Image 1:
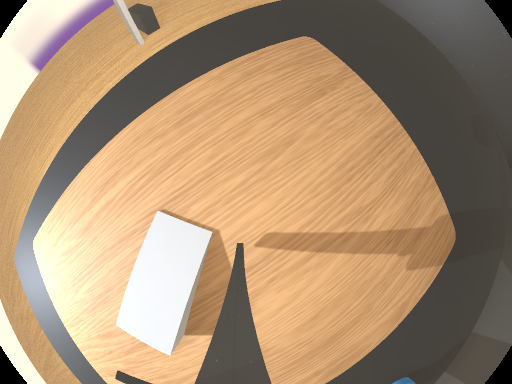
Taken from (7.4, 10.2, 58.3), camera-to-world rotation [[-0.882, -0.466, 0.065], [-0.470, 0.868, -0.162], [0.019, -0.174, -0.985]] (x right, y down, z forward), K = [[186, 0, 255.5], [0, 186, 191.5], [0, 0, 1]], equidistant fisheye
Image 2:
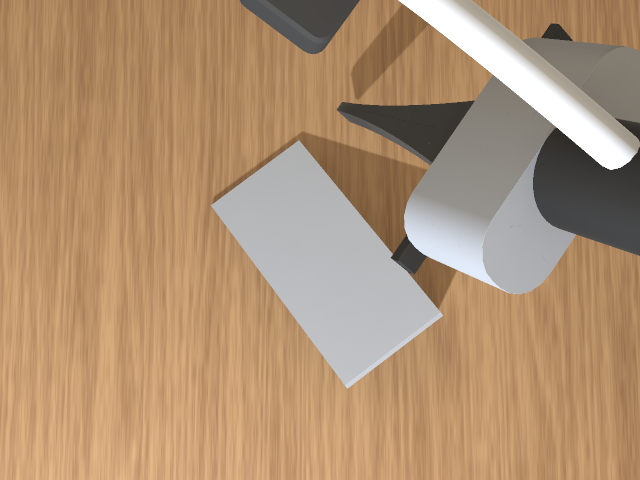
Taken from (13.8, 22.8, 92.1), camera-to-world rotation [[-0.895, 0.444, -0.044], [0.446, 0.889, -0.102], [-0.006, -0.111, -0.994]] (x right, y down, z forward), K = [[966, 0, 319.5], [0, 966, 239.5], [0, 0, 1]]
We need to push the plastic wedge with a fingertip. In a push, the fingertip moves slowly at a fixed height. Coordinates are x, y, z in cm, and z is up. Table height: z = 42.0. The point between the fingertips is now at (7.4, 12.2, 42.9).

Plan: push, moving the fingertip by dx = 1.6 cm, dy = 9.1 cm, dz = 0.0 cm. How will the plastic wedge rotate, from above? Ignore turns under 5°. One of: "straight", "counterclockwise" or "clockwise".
clockwise
